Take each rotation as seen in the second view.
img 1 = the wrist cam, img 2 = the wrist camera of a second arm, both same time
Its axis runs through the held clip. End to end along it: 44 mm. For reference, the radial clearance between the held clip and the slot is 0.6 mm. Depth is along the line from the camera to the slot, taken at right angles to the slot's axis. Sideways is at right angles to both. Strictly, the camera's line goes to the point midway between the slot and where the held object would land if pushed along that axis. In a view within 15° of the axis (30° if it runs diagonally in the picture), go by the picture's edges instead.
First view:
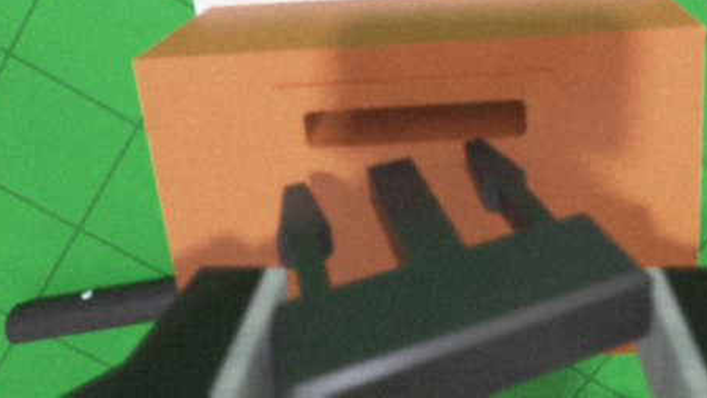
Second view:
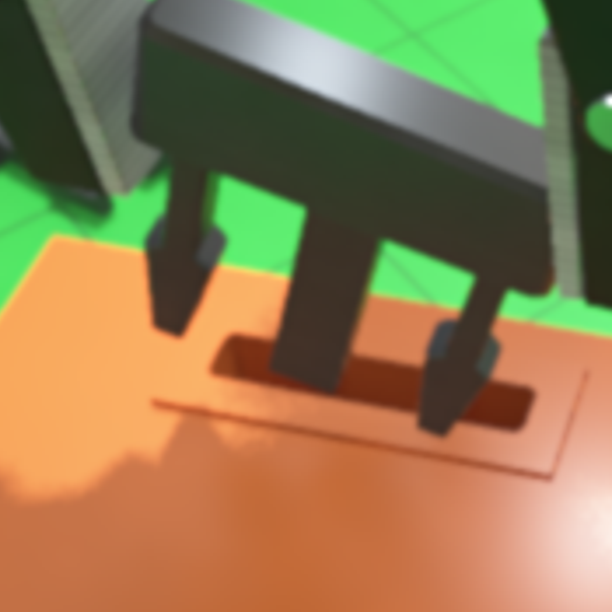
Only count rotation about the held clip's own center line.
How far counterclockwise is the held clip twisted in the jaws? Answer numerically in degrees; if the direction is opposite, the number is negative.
5

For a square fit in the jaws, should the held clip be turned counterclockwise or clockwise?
clockwise

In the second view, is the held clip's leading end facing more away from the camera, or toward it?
away
